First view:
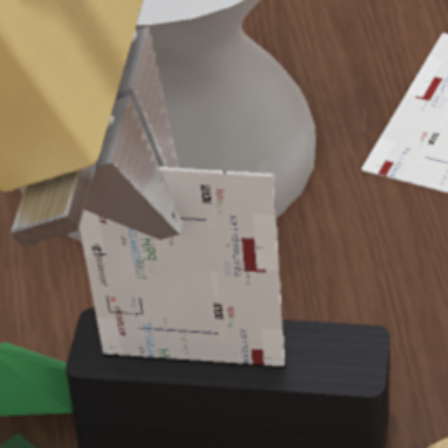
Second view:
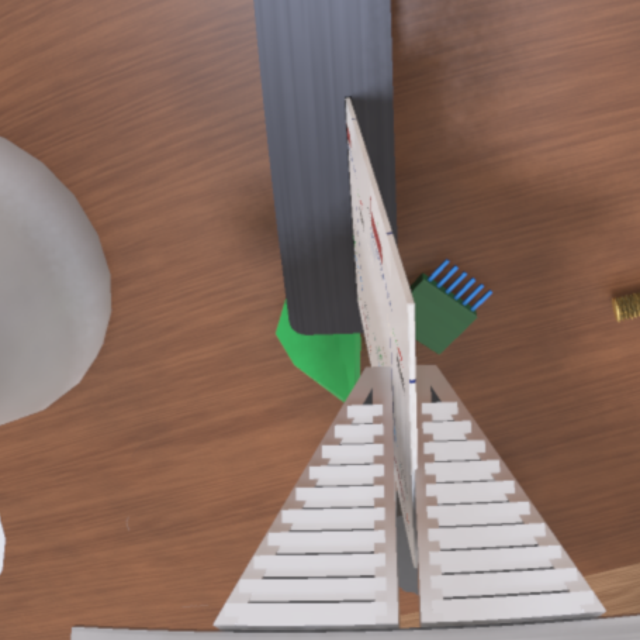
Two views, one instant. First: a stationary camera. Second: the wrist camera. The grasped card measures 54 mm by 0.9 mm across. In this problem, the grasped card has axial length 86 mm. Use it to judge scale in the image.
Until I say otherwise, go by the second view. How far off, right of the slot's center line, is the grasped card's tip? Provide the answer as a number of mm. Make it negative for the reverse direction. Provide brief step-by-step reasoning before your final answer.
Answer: Tip at (353, 205), slot at (354, 205)
Gap along the axis ≈ 0.4 mm
Pushed straight in, it lands at (353, 205)
Its miss has a component of 0.5 px left
Scale that way ≈ 4.21 px/mm
Offset = 0.5 / 4.21 = 0.1 mm
Final answer: -0.1

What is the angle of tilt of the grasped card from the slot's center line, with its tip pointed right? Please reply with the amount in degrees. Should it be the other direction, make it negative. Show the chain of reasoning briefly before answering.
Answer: Tip at (353, 205)
50 mm back along its center line: (381, 322)
If it were straight, that would be at (345, 326)
The difference has a component of 35.8 px right
At about 5.42 px/mm, that's 35.8 / 5.42 = 6.6 mm
Its tail end leans asin(6.6 / 50) = 8° that way, so its tip points left
Final answer: -8

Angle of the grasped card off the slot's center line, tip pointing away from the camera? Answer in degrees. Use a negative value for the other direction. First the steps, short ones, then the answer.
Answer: Tip at (353, 205)
50 mm back along its center line: (381, 322)
If it were straight, that would be at (345, 326)
The difference has a component of 5.0 px closer to the camera
At about 4.46 px/mm, that's 5.0 / 4.46 = 1.1 mm
Its tail end leans asin(1.1 / 50) = 1° that way, so its tip points farther from the camera
Final answer: 1

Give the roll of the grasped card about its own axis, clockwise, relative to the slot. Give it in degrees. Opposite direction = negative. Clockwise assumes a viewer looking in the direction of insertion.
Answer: 0
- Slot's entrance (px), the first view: (193, 359)
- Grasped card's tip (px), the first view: (193, 358)
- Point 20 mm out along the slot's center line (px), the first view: (189, 312)
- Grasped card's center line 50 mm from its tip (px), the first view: (180, 254)
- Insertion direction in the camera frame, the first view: [0.02, 0.72, 0.69]
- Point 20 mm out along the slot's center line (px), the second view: (351, 246)
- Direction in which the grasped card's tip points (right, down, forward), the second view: [-0.17, -0.60, 0.78]
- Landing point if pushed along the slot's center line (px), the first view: (194, 359)

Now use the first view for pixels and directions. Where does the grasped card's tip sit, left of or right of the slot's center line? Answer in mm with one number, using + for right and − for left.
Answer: 0.1

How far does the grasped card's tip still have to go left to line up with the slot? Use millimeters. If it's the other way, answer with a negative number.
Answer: 0.1
